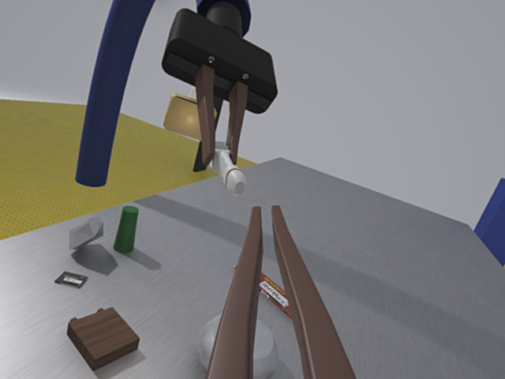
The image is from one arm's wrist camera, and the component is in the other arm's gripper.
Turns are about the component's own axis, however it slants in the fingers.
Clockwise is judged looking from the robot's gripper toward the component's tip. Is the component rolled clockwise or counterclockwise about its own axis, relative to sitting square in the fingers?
clockwise
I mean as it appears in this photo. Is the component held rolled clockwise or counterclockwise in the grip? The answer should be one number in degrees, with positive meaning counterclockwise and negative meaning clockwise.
+17
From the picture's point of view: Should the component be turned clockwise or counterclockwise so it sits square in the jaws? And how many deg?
clockwise, 17°
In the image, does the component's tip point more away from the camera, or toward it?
toward
